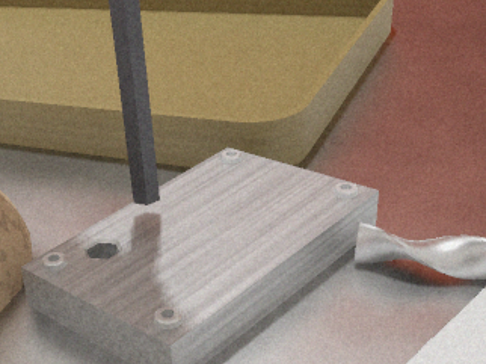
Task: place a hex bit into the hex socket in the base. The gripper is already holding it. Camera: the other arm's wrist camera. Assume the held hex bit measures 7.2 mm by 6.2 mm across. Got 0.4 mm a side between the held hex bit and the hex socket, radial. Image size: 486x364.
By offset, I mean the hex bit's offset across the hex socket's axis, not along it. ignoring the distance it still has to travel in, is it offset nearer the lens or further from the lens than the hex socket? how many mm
further from the lens, 12.7 mm
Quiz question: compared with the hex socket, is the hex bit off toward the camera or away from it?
Away from it
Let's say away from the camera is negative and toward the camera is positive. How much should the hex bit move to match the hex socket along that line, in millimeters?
+12.7 mm
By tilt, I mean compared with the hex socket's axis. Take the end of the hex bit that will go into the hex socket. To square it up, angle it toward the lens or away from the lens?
Away from the lens
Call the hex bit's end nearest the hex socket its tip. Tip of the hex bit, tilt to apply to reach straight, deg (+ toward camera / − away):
-2°
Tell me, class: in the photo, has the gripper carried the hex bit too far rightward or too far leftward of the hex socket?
It has carried it too far rightward.
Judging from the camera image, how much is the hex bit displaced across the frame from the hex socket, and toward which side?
11.4 mm toward the right
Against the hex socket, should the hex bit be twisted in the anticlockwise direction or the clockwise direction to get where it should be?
anticlockwise
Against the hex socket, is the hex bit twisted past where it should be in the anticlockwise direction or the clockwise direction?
clockwise
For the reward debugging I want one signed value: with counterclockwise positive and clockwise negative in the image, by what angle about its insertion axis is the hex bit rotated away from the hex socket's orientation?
-13°
